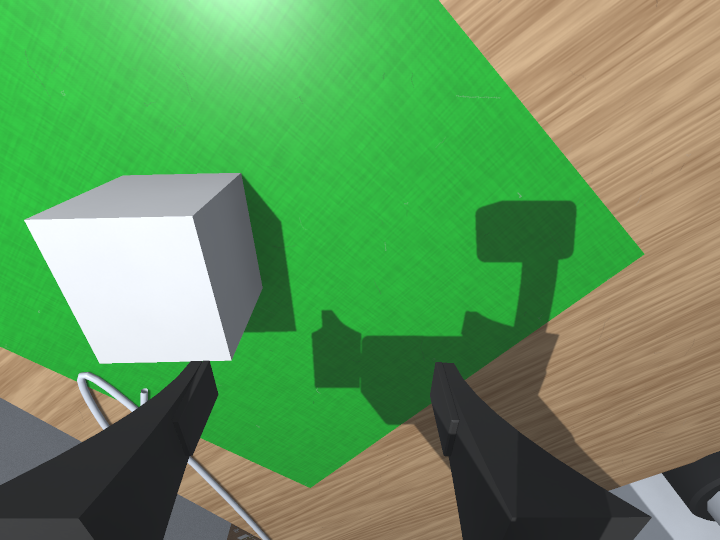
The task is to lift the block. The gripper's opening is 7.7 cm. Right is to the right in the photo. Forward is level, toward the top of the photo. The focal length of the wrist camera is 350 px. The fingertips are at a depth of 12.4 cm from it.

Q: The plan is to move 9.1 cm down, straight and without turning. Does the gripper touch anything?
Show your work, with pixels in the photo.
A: Path of the gripper's tip: (324, 377) to (336, 258)
Height above the table: 10.2 cm to 1.2 cm
After 5.7 cm, a finger hits the block at (224, 333).
Answer: Yes

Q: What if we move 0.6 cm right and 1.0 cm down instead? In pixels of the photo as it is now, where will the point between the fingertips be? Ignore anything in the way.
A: (342, 357)

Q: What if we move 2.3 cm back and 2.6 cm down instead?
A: (331, 371)

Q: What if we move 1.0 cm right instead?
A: (351, 377)

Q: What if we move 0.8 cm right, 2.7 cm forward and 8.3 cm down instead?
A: (349, 220)
